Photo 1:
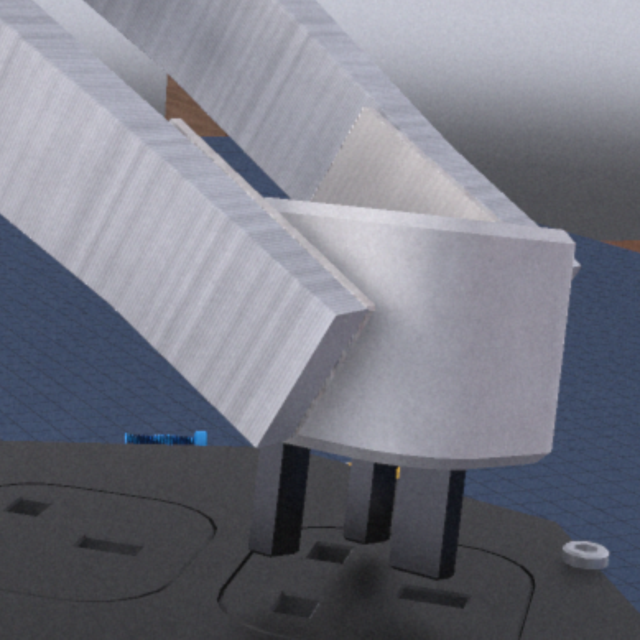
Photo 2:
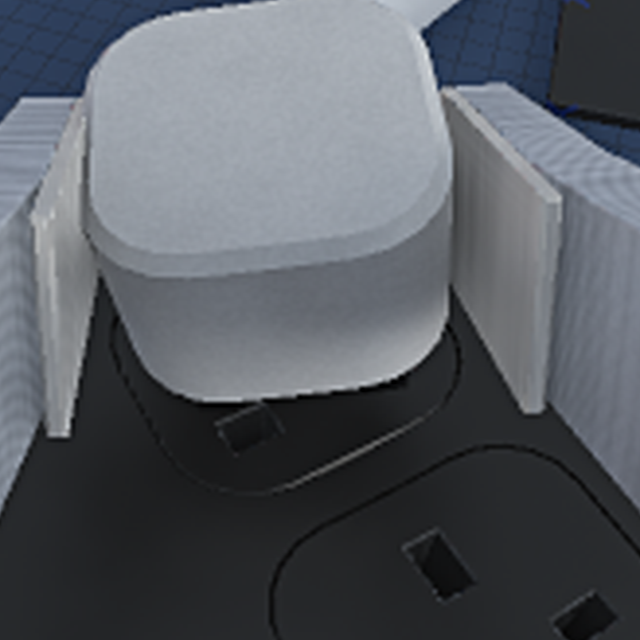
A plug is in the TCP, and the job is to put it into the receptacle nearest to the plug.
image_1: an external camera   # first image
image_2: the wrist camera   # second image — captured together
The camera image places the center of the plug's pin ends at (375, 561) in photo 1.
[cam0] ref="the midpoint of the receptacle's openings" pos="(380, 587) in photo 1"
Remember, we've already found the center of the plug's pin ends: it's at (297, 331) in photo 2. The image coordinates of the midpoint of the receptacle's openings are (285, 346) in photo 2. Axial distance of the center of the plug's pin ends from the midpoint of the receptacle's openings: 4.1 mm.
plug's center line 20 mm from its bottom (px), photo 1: (392, 418)
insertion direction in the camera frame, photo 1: [-0.06, 0.98, 0.18]
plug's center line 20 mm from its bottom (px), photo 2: (283, 256)
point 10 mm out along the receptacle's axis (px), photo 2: (289, 308)
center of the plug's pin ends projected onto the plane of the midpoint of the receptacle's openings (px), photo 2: (295, 347)
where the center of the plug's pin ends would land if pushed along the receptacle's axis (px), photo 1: (373, 590)

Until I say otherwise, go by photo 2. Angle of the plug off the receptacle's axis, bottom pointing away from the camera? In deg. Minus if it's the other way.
5

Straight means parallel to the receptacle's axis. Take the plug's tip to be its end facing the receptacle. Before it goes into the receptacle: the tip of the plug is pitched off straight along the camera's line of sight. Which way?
Away from the lens

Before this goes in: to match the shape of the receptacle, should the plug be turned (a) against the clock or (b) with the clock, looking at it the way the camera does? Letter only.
a

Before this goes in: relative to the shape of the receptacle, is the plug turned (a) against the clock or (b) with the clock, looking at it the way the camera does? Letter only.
b

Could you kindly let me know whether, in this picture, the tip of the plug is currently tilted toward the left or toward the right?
The tip is tilted toward the right.

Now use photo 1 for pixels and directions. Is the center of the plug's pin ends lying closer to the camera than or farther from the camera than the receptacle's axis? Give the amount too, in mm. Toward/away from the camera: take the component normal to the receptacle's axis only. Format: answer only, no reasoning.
1.1 mm closer

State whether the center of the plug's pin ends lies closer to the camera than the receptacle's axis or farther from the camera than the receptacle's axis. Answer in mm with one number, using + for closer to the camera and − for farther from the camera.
1.1

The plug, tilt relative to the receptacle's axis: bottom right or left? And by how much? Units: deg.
2° left
